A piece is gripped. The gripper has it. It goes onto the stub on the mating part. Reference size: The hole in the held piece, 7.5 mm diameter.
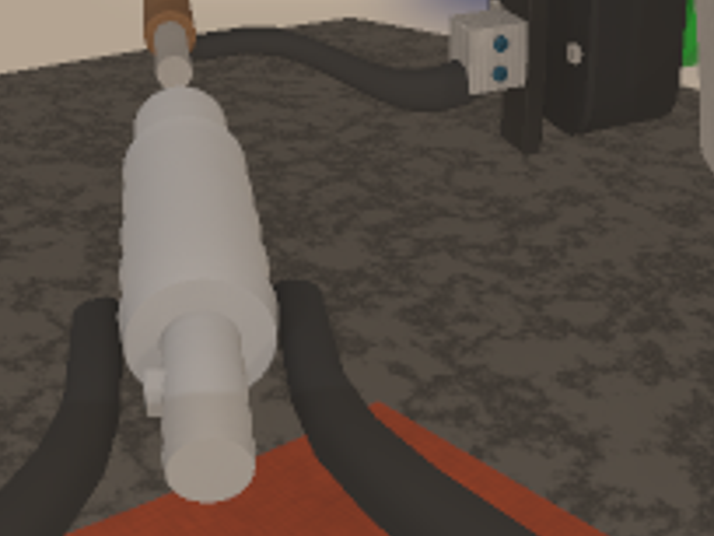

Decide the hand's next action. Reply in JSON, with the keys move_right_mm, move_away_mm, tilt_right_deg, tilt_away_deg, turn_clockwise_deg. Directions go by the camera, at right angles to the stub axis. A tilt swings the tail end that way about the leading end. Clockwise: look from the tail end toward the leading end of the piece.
{"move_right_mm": 0.0, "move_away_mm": 0.0, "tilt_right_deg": 0, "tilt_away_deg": 0, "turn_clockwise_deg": 0}

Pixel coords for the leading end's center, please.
(180, 128)

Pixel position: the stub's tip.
(174, 73)

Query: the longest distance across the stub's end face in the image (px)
35 px

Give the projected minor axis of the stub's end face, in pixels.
33 px

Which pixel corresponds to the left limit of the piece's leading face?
(134, 133)

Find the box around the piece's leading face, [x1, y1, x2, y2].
[134, 85, 225, 170]

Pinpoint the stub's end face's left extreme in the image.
(156, 74)

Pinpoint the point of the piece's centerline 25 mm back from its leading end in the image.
(187, 198)

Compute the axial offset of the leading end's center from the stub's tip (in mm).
27 mm

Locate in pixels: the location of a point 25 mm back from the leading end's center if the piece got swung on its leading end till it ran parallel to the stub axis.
(187, 198)

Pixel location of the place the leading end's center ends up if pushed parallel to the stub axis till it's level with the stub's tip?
(174, 73)
